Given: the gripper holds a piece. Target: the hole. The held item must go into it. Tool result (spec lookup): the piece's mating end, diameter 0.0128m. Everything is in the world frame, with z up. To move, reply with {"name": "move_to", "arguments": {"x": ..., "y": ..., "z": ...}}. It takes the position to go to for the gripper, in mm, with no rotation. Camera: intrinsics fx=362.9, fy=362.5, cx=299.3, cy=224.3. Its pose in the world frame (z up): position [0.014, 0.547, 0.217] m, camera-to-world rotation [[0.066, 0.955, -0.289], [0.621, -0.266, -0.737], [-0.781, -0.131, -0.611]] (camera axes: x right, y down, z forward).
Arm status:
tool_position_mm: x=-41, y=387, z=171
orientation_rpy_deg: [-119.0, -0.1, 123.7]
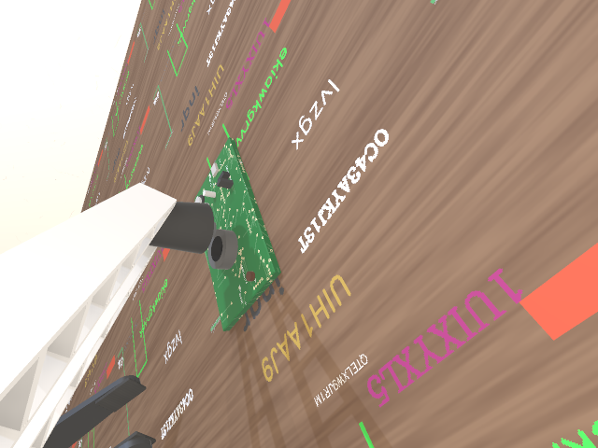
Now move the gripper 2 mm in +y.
{"name": "move_to", "arguments": {"x": -41, "y": 389, "z": 171}}
